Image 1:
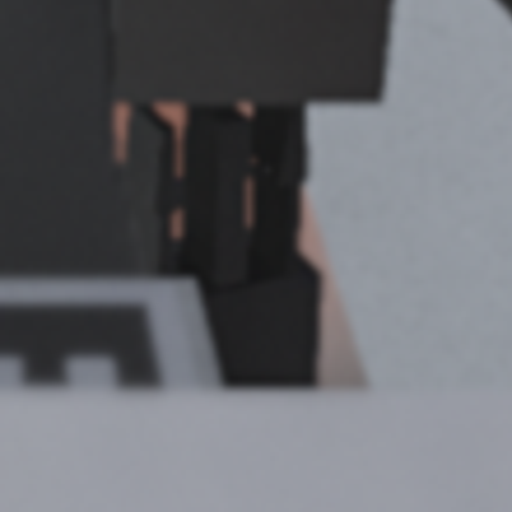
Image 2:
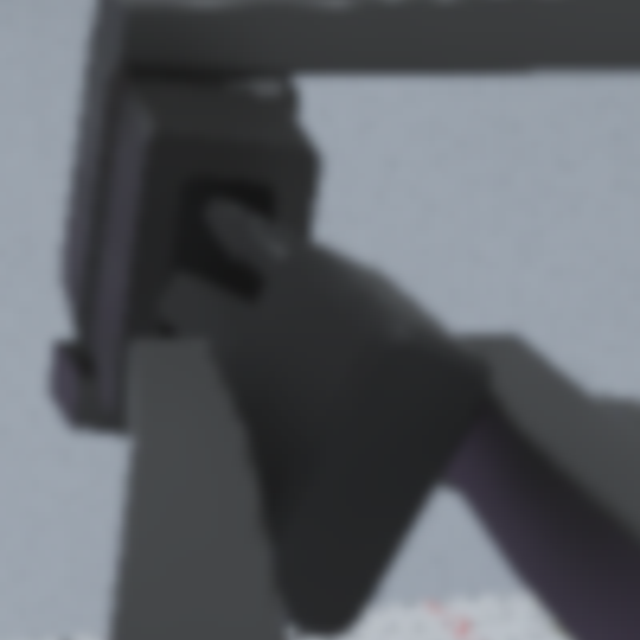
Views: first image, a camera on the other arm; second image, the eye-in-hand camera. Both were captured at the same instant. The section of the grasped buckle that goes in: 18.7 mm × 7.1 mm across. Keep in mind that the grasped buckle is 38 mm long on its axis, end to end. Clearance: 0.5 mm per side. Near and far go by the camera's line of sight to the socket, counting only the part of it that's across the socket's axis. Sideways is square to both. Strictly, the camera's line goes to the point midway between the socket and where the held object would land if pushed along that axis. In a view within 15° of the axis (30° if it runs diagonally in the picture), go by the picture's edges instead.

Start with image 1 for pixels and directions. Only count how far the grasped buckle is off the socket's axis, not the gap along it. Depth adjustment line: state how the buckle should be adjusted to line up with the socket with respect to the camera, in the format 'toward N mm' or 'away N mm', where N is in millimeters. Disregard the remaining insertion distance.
toward 2 mm
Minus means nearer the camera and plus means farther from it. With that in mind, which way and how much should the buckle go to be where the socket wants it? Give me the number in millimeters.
-2 mm
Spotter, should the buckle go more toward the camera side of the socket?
Yes
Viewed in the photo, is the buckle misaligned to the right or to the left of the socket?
Left
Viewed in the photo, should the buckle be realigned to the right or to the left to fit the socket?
Right
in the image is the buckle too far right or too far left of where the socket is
too far left
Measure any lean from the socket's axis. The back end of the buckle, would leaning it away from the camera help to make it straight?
Yes
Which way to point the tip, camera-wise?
Toward the camera.
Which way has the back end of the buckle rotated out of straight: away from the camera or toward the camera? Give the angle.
Toward the camera, 10.0°
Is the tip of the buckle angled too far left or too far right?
Too far left
